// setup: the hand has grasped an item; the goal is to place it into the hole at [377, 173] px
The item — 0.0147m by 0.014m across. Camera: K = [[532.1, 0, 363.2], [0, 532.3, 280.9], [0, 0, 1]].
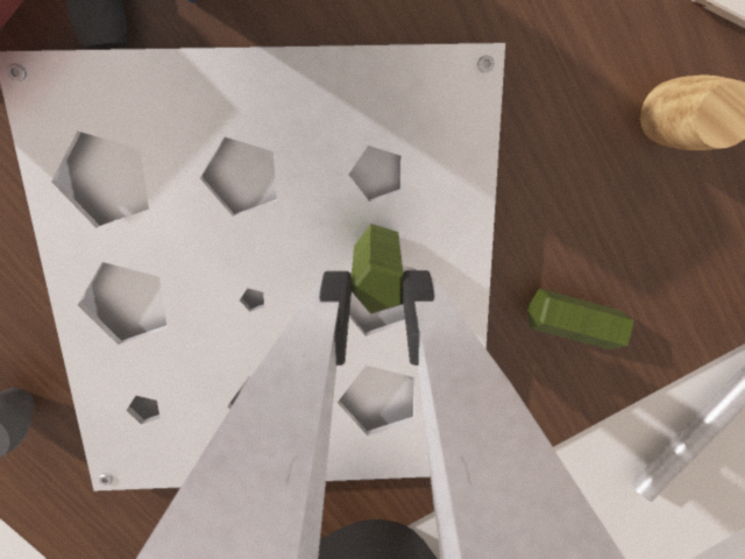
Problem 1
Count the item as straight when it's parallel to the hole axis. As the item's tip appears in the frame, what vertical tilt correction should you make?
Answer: Tip tilted down
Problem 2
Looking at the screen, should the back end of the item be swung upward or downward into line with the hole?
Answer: upward
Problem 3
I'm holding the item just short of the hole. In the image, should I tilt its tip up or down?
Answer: Down
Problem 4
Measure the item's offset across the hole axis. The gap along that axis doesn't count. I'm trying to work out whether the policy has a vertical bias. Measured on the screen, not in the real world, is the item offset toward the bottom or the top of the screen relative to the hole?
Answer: Bottom
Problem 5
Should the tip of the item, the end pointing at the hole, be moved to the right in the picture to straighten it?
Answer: No
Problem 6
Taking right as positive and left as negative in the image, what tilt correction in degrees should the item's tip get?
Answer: -3°
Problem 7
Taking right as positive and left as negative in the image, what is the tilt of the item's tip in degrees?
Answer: 3°
